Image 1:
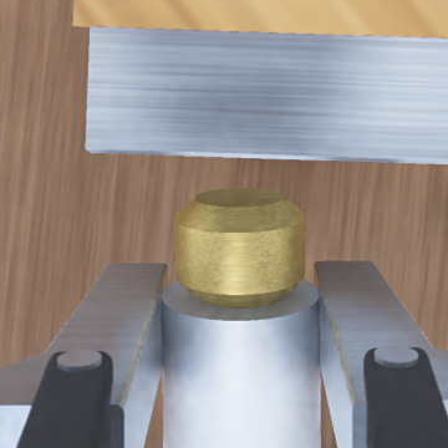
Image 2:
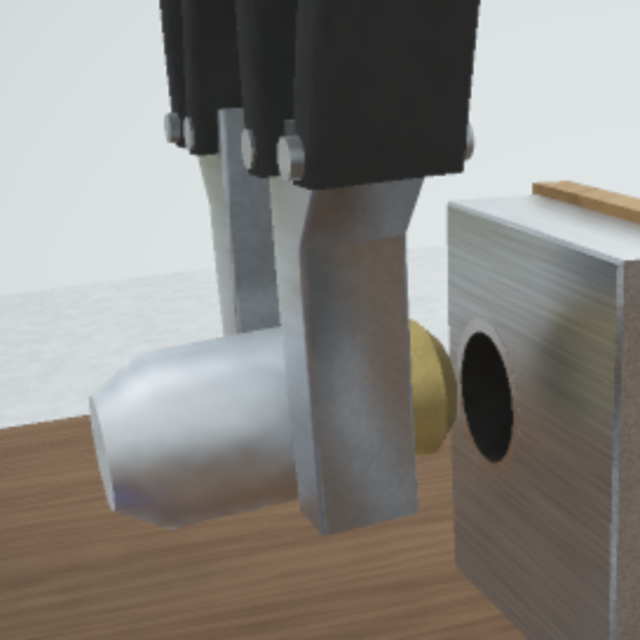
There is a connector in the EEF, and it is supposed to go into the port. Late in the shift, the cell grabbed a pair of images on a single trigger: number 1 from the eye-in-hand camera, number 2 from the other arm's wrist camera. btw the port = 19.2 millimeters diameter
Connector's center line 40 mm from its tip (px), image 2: (155, 441)
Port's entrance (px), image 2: (486, 397)
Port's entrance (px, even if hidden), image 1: (218, 133)
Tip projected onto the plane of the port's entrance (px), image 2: (495, 374)
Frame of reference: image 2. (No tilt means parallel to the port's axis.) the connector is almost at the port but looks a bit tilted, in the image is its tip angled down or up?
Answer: its tip is angled up.
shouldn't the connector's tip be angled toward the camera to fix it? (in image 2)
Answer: yes
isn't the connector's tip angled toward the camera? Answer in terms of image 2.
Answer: no
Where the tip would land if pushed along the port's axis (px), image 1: (241, 137)
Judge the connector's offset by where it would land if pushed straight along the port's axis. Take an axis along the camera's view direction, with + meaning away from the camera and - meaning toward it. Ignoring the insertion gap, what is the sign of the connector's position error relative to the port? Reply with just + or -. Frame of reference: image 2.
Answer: -
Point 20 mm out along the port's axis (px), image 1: (214, 266)
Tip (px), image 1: (239, 197)
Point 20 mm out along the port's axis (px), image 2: (354, 417)
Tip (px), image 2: (437, 383)
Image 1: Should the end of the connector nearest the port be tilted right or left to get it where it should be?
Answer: right
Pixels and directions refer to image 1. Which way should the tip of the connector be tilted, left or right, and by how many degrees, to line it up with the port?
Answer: Right, 3 degrees
